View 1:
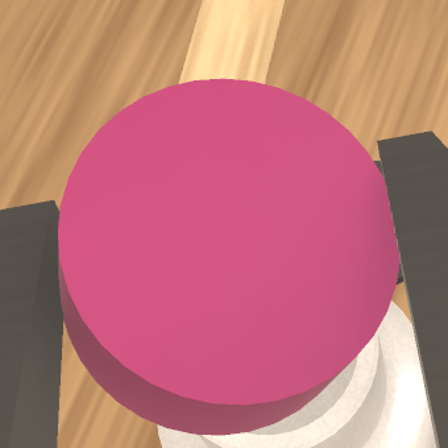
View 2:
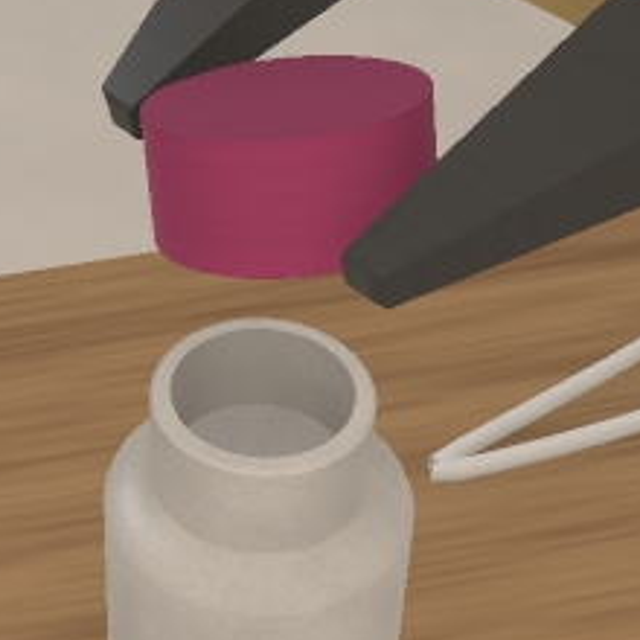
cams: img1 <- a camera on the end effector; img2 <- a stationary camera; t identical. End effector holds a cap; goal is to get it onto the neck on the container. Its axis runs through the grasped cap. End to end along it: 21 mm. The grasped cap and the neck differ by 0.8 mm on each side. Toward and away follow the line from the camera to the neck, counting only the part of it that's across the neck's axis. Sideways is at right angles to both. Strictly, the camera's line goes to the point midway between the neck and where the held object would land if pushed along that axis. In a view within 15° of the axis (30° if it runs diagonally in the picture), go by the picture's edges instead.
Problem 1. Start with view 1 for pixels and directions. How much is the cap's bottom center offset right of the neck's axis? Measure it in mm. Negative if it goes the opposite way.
-3.4
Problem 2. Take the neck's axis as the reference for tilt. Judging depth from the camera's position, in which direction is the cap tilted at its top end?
Toward the camera's position
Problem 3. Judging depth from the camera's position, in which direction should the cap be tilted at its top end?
Away from the camera's position
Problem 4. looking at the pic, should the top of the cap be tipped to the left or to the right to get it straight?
left
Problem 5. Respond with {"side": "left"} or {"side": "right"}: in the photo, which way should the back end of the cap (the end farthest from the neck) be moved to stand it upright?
{"side": "left"}
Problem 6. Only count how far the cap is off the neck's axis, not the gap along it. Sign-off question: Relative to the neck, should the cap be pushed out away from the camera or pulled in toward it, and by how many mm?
Out away from the camera, 1.8 mm
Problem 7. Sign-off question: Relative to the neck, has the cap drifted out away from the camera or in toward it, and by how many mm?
In toward the camera, 1.8 mm
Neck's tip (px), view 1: [269, 346]
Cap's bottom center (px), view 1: [213, 281]
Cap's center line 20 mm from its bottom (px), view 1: [232, 234]
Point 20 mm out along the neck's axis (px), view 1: [248, 302]
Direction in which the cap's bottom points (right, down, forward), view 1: [-0.16, 0.42, 0.90]
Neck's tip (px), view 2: [262, 390]
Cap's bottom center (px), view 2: [295, 226]
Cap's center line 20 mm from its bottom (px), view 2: [285, 102]
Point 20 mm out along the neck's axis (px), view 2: [266, 301]
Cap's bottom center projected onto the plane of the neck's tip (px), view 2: [285, 391]
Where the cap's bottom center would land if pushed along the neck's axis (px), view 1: [256, 363]
